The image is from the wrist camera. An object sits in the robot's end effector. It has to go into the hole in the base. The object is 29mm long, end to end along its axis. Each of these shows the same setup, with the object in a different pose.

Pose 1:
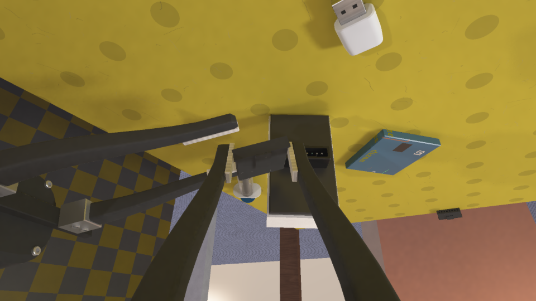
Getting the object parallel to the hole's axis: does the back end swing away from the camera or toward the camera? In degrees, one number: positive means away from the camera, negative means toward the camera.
3

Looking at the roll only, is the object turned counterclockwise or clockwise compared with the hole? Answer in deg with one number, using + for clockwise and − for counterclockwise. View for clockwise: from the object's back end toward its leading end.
-18

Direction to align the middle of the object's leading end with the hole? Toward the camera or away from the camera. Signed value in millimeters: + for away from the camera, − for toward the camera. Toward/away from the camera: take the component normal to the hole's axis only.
19
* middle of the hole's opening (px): (305, 151)
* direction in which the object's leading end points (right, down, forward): [-0.02, 0.45, 0.90]

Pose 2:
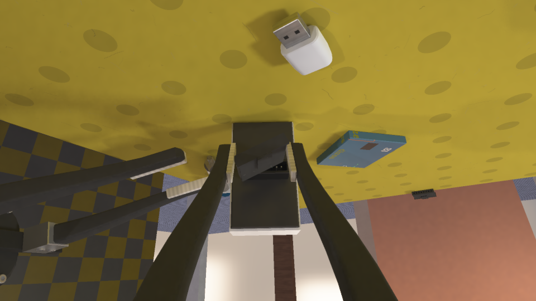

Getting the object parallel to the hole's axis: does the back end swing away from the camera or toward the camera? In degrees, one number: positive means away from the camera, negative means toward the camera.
2

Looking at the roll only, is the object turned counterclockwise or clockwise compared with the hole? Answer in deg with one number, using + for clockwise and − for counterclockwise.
-26

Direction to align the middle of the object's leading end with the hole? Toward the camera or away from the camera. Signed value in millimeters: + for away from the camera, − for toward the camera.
4
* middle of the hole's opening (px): (264, 166)
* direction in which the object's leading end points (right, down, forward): [0.00, 0.36, 0.93]

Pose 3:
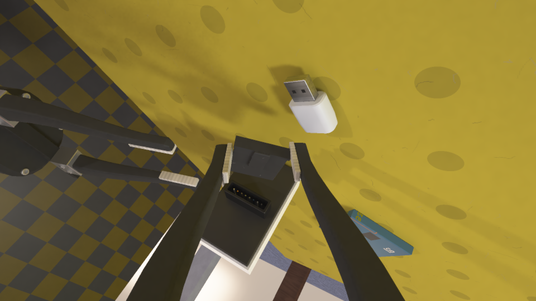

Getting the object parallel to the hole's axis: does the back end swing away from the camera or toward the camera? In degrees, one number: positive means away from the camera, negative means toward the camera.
3

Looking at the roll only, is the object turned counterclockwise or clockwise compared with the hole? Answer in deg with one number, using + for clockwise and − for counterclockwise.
-22

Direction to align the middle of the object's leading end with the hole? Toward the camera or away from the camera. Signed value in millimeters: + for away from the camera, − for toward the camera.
-5
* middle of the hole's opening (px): (247, 195)
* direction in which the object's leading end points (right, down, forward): [-0.24, 0.47, 0.85]

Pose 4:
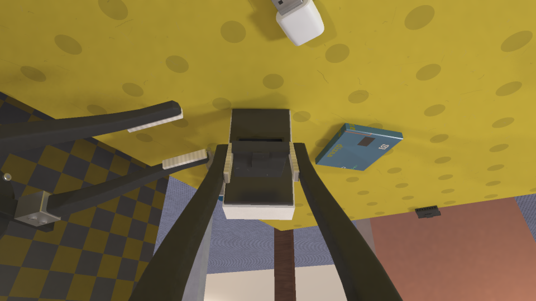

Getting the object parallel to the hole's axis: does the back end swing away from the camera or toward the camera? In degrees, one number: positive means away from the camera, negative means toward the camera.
0

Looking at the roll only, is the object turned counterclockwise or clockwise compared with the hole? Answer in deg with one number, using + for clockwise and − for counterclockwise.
-2

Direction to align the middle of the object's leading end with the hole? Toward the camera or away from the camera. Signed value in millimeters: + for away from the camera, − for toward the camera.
23
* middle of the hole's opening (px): (260, 142)
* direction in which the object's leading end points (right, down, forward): [-0.06, 0.51, 0.86]

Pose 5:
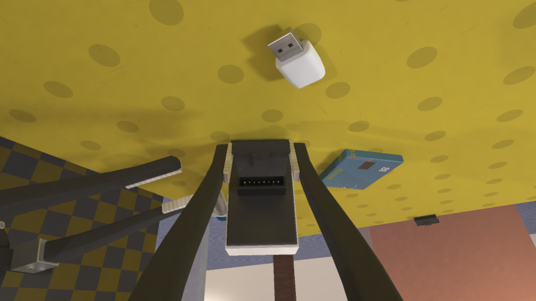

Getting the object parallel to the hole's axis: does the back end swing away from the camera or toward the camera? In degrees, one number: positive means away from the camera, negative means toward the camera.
0

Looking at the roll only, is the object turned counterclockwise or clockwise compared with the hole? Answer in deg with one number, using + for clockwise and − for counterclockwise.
0

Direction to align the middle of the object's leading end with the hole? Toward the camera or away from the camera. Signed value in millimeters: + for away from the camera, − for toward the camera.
0
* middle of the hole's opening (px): (261, 181)
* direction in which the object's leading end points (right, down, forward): [0.01, 0.50, 0.87]

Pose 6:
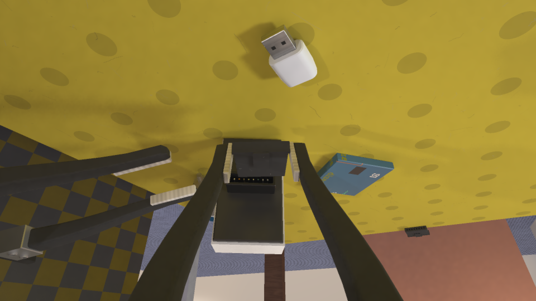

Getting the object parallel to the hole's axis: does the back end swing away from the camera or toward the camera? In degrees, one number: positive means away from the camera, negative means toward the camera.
2

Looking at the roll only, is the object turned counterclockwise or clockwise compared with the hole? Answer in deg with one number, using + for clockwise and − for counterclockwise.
-2

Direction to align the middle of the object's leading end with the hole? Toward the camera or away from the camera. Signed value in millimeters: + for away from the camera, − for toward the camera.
2
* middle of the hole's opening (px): (251, 178)
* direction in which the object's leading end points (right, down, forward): [0.01, 0.50, 0.87]

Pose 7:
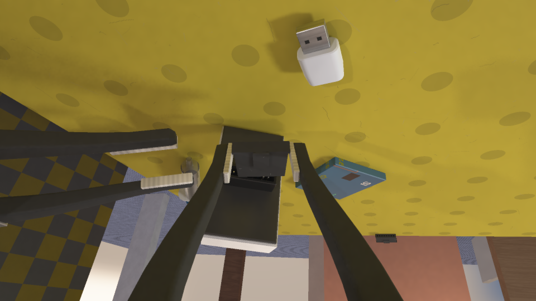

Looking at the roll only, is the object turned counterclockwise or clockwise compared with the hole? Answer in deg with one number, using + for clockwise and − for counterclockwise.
-6
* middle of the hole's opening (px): (251, 173)
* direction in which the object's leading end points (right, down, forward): [0.01, 0.50, 0.87]

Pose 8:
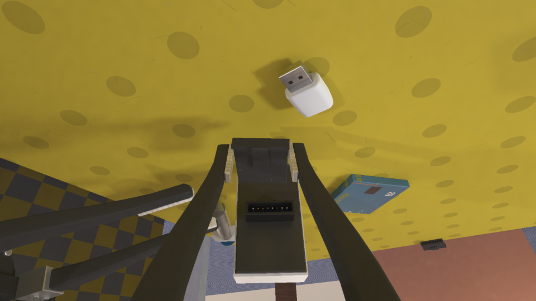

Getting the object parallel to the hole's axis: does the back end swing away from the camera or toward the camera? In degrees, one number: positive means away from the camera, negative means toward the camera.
-10

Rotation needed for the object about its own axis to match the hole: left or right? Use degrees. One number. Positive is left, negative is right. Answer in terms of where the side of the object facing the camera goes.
-5

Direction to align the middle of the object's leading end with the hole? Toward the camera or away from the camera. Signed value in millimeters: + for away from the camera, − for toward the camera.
-7
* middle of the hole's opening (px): (270, 207)
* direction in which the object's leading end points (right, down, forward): [0.04, 0.69, 0.72]
